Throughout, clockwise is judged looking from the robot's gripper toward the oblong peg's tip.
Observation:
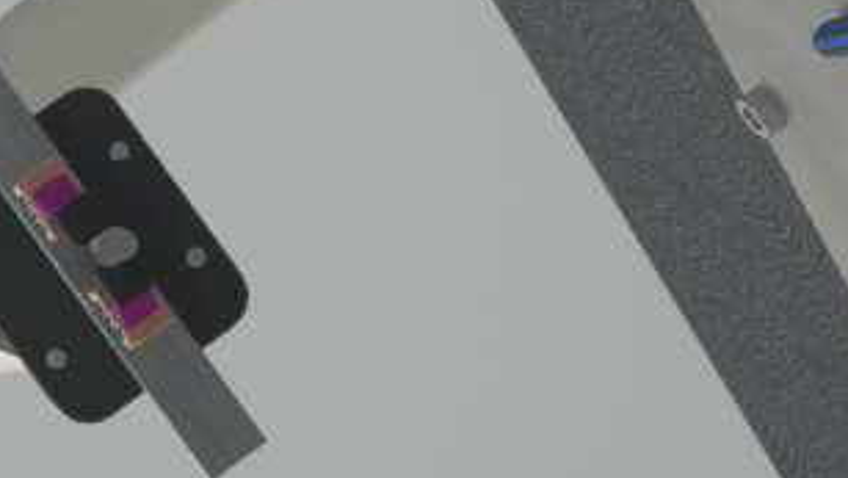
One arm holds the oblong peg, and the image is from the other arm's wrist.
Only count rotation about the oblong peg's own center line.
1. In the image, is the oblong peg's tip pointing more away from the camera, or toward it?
toward

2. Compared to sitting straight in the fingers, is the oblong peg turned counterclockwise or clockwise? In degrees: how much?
counterclockwise, 10°
